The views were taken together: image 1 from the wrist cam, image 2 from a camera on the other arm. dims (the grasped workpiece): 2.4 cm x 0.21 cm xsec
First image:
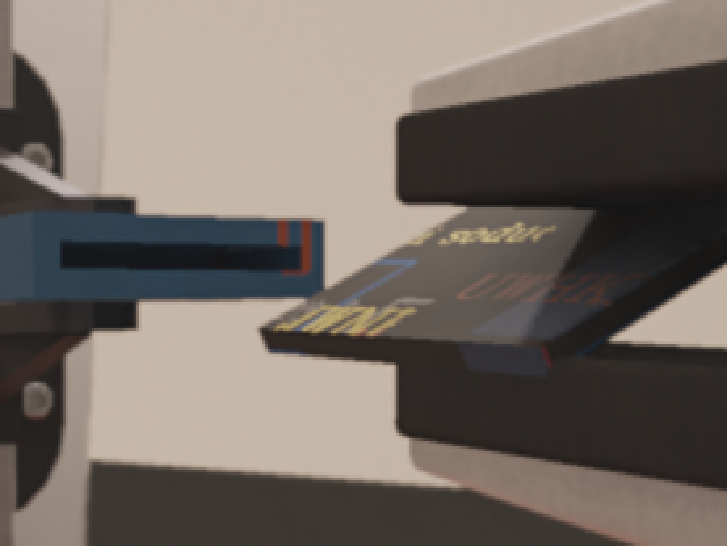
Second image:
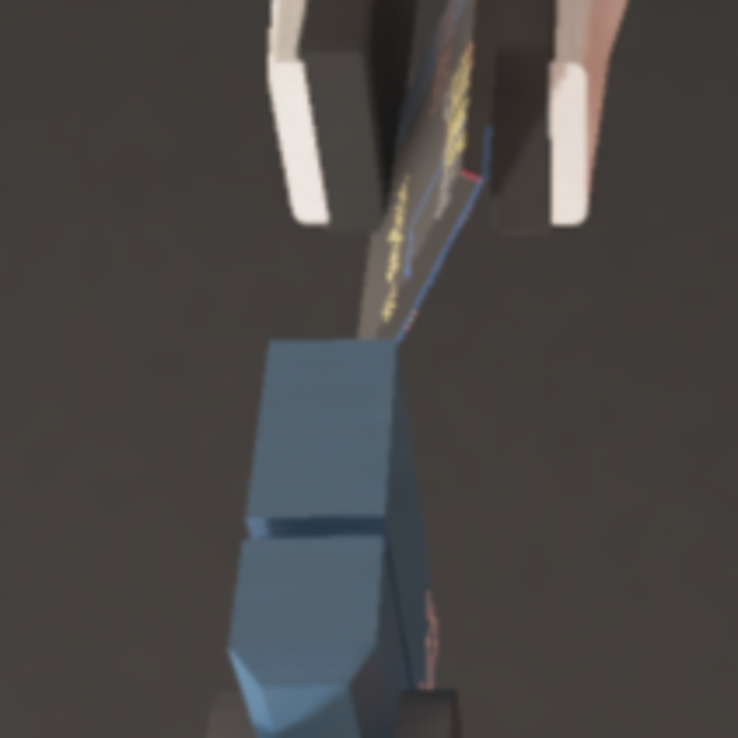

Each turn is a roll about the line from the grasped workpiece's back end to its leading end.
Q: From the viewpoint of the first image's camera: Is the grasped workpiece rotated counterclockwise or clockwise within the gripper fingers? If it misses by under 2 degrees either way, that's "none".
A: Counterclockwise

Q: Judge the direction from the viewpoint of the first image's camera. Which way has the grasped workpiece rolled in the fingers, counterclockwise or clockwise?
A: Counterclockwise

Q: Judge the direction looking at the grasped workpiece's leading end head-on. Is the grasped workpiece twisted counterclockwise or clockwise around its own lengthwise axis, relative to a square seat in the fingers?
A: Clockwise

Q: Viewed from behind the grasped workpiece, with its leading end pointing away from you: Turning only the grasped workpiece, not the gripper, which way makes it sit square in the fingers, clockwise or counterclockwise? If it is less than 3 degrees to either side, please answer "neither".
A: Clockwise
